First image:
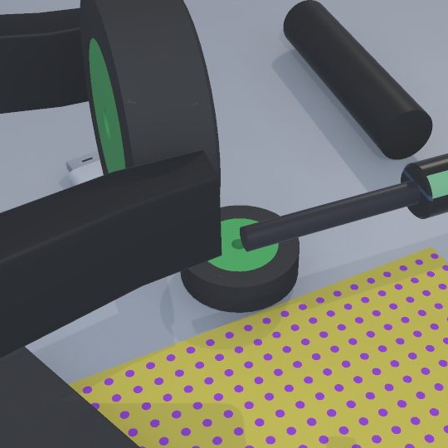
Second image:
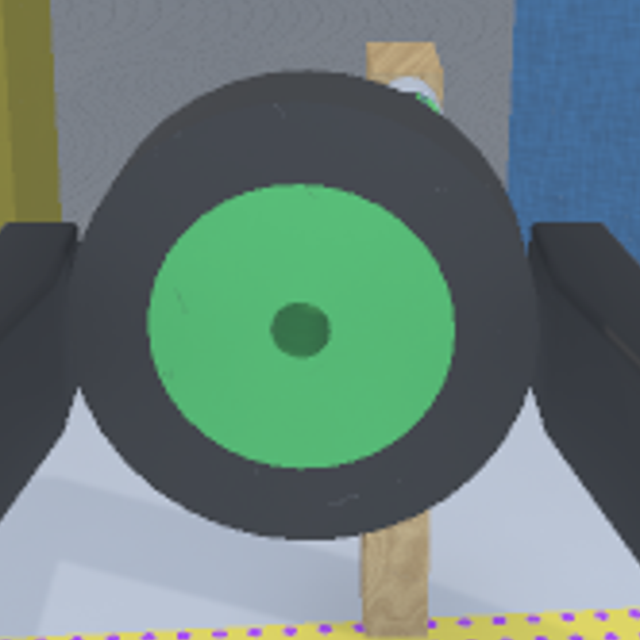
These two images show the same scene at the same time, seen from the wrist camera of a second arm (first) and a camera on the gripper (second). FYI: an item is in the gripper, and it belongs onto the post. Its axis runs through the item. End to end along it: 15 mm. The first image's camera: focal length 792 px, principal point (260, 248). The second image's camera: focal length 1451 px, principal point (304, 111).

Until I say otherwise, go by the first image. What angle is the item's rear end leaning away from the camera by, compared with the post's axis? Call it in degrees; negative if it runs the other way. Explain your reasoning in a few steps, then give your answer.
Leading end at (183, 111)
10 mm back along its center line: (133, 119)
If it were straight, that would be at (134, 122)
The difference has a component of 0.2 px farther from the camera
At about 1.07 px/mm, that's 0.2 / 1.07 = 0.2 mm
Its rear end leans asin(0.2 / 10) = 1° that way, so its leading end points closer to the camera
Answer: 1
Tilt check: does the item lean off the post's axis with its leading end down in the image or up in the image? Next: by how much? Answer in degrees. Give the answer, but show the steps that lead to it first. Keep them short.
Leading end at (183, 111)
10 mm back along its center line: (133, 119)
If it were straight, that would be at (134, 122)
The difference has a component of 3.5 px up in the image
At about 5.32 px/mm, that's 3.5 / 5.32 = 0.7 mm
Its rear end leans asin(0.7 / 10) = 4° that way, so its leading end points down in the image
Answer: Down, 4°
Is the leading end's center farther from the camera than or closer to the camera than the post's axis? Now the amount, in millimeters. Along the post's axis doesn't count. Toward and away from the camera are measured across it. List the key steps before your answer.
The first image: leading end at (183, 111), post at (244, 239)
The second image: leading end at (308, 277), post at (478, 403)
Let g be the gap along the axis, d the offset away from the first image's camera, and s the offset downward in the first image
s ≈ -26.8 mm
In the first image it looks 4.7 mm out along the axis: 0.96 g + 0.28 d + 0.03 s = 4.7
In the second image it looks -15.2 mm across the axis (right is positive): -0.9 d + 0.43 s = -15.2
Solving: g = 4.5 mm, d = 4.1 mm
Answer: Farther, 4.1 mm
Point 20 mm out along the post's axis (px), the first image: (145, 266)
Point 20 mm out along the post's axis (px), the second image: (499, 493)
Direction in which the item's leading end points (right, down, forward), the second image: [0.06, -0.25, 0.97]
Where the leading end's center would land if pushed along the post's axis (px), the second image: (308, 262)
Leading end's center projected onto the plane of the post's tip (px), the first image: (204, 107)
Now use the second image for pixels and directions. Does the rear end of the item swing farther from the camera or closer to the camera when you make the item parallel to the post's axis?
Farther
